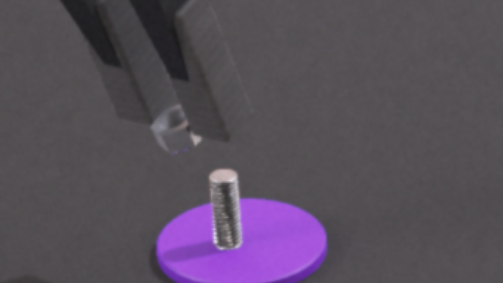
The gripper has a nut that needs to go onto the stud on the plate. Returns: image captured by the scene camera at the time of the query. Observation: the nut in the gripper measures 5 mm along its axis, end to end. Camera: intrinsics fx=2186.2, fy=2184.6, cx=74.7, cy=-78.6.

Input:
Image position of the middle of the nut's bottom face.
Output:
(185, 137)
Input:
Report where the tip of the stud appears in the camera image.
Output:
(223, 175)
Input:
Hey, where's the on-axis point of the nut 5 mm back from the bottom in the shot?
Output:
(174, 119)
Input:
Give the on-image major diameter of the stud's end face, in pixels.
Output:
27 px
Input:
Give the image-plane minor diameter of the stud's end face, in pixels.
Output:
13 px
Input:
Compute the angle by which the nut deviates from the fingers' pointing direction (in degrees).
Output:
10°
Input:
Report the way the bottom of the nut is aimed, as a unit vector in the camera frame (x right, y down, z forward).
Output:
[0.44, 0.80, 0.39]
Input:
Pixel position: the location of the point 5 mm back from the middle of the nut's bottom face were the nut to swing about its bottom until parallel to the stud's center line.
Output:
(183, 116)
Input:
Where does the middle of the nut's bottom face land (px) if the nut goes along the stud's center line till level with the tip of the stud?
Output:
(189, 197)
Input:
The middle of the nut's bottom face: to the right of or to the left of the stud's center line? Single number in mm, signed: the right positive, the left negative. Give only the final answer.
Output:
-7.3
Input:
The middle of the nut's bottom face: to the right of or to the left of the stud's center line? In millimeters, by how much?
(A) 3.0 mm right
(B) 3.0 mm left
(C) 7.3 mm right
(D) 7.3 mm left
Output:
D
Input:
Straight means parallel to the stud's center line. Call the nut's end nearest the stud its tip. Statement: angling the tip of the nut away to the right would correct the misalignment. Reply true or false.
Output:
false
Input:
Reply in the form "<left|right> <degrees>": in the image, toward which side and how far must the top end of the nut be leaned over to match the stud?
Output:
right 21
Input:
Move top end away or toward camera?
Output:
away
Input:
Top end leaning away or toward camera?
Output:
toward
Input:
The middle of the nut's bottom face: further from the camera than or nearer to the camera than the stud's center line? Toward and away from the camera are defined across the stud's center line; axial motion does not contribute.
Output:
nearer
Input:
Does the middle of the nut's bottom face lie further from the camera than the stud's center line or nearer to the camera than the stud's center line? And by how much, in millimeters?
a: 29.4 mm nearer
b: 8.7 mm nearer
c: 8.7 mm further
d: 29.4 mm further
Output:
b
